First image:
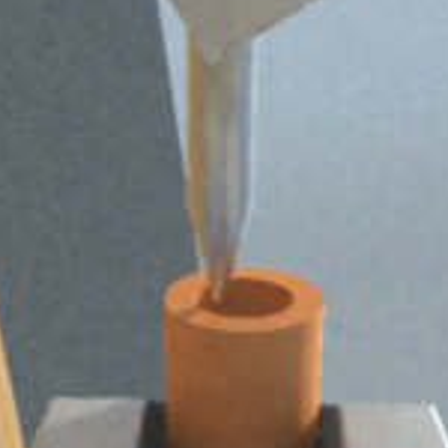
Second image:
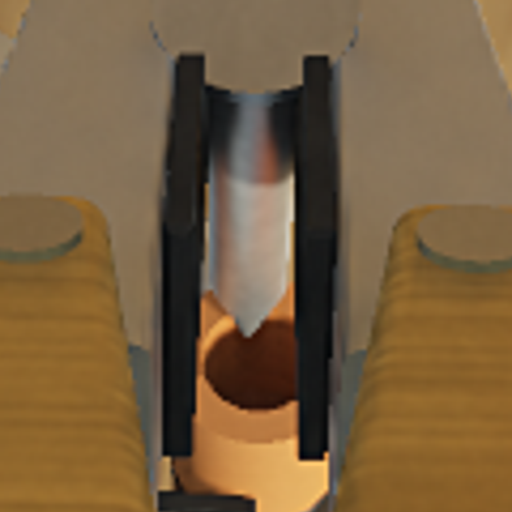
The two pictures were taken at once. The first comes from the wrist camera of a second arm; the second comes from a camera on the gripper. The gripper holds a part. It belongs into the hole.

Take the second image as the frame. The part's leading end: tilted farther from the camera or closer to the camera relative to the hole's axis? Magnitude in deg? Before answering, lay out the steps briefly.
Leading end at (247, 331)
30 mm back along its center line: (254, 58)
If it were straight, that would be at (254, 58)
The difference has a component of 0.0 px closer to the camera
At about 17.29 px/mm, that's 0.0 / 17.29 = 0.0 mm
Its tail end leans asin(0.0 / 30) = 0° that way
So: 0°
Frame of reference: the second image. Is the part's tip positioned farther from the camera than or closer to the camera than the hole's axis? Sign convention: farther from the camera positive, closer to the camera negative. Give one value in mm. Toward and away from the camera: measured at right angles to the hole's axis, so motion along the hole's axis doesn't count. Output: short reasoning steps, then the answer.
The second image: leading end at (247, 331), hole at (258, 359)
The first image: leading end at (218, 299), hole at (244, 297)
Let g be the gap along the axis, d the offset away from the second image's camera, and s the offset to the right in the second image
s ≈ -0.7 mm
In the second image it looks 1.7 mm out along the axis: 0.44 g + 0.9 d + 0.01 s = 1.7
In the first image it looks -0.2 mm out along the axis: 0.92 g - 0.01 d + 0.39 s = -0.2
Solving: g = 0.1 mm, d = 1.8 mm
So: 1.8
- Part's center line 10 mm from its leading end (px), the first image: (220, 156)
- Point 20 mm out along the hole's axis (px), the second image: (264, 193)
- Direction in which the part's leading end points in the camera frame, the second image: [0.00, 0.42, 0.91]
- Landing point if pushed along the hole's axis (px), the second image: (247, 332)
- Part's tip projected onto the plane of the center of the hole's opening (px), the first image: (218, 301)
